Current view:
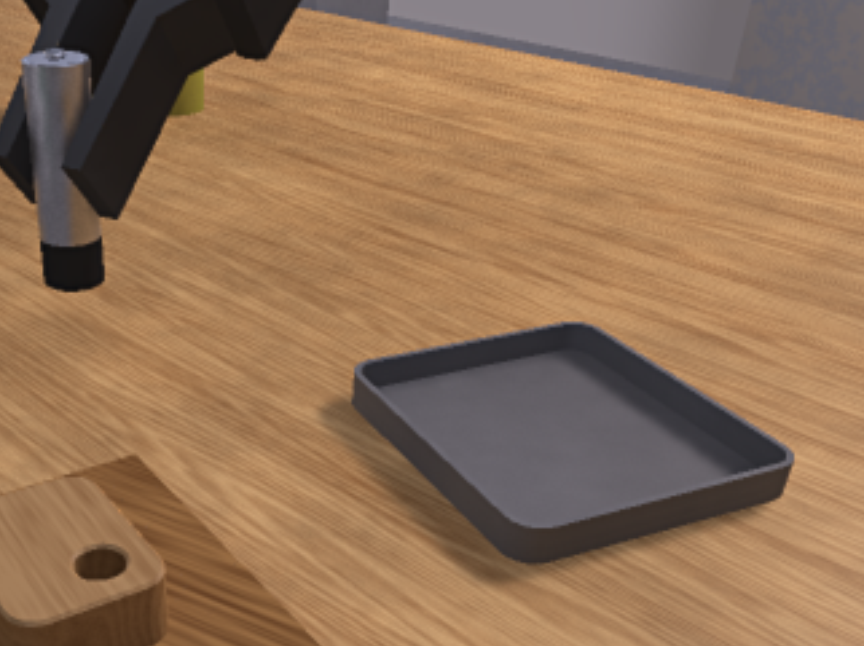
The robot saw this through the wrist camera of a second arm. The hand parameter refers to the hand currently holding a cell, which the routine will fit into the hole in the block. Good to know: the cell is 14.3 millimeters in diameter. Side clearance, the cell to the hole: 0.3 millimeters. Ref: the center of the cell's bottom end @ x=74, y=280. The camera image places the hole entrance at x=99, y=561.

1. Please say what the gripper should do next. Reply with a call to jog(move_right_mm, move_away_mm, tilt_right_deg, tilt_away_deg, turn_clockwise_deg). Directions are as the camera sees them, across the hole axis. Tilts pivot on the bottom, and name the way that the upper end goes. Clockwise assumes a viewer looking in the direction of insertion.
jog(0.0, 0.0, 0, 0, 0)
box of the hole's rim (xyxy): [72, 545, 126, 578]
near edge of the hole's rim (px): x=101, y=578
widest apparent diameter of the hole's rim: 54 px
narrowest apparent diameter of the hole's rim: 32 px
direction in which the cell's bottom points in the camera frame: [0.00, 0.83, 0.57]
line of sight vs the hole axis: 52°
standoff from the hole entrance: 84.0 mm
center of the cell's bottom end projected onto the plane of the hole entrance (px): x=99, y=561
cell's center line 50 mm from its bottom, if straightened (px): x=54, y=57
